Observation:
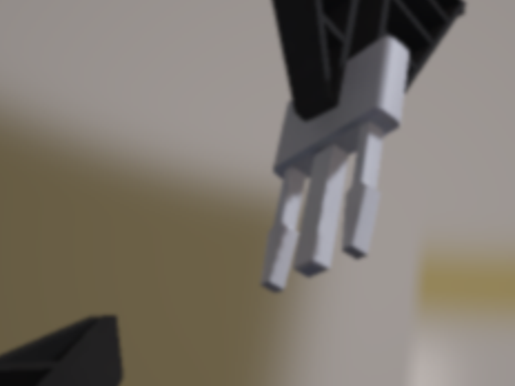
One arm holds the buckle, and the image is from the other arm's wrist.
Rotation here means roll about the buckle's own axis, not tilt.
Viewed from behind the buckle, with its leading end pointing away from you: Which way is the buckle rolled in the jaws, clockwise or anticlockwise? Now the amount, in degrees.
clockwise, 9°

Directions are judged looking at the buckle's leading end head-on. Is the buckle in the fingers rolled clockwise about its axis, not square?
no
